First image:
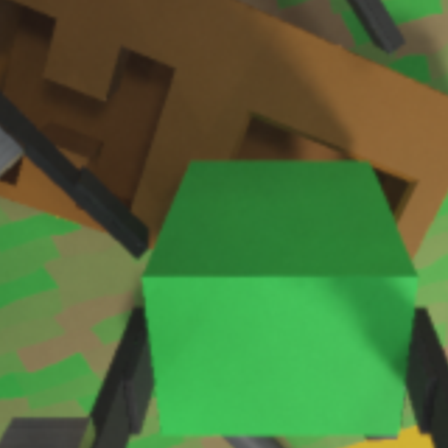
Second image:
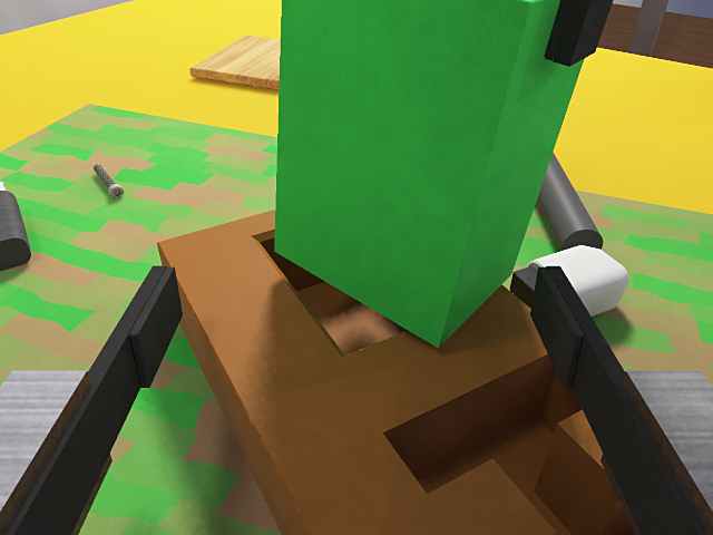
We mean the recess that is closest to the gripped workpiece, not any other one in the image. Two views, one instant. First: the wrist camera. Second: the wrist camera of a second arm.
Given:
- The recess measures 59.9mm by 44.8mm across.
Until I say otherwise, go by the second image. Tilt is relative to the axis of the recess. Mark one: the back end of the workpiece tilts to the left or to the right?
right
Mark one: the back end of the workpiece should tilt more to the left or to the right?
left
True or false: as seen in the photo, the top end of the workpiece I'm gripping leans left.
False
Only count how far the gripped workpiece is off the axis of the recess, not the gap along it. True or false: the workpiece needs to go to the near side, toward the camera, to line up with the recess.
False
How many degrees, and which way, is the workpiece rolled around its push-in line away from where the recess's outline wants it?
23° counterclockwise.
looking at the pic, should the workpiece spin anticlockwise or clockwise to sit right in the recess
clockwise
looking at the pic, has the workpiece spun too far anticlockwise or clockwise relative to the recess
anticlockwise
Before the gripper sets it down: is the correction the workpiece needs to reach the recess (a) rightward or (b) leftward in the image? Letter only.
b
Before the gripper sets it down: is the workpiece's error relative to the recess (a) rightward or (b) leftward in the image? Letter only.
a
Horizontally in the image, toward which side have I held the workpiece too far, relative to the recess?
The right.
